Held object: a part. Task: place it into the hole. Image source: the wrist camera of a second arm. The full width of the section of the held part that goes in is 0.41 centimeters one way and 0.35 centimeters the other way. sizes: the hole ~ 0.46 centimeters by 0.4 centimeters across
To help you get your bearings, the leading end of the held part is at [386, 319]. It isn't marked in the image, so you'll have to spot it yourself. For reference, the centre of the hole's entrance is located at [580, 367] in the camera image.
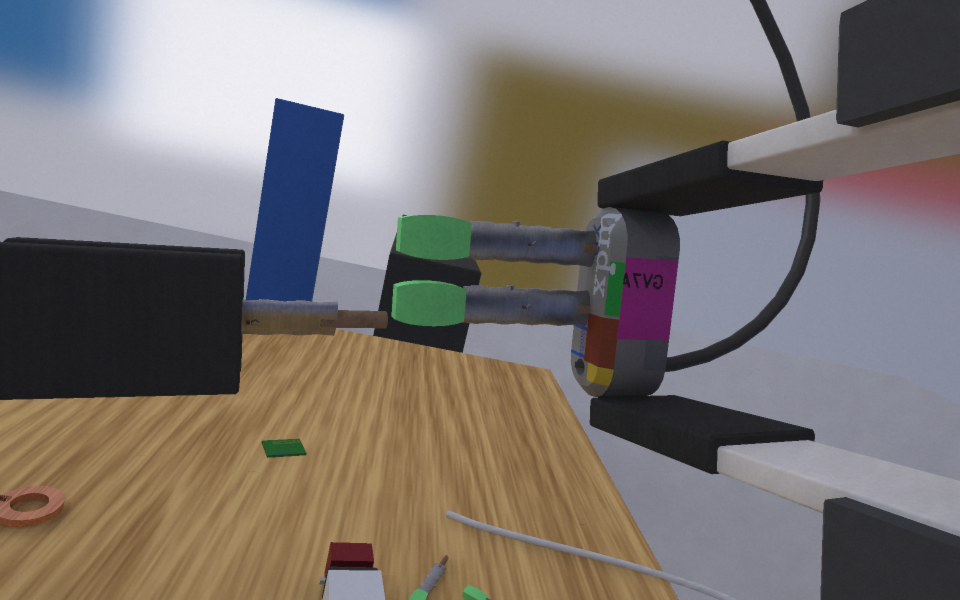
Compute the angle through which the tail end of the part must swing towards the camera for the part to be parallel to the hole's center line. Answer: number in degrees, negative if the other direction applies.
-1.0
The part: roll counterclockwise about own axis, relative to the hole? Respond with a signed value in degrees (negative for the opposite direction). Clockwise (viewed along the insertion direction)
-28.9
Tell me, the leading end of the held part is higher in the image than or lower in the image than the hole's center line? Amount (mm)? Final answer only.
Higher, 9.8 mm
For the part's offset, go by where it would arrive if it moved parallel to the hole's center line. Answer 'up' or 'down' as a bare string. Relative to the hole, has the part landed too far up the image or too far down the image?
up
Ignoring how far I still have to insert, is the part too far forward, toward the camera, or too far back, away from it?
It's too far forward.
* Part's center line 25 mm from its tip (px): [256, 317]
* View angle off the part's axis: 78.0°
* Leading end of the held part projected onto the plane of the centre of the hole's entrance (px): [584, 324]
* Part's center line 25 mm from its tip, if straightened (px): [256, 316]
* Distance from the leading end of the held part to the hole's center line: 10.0 mm
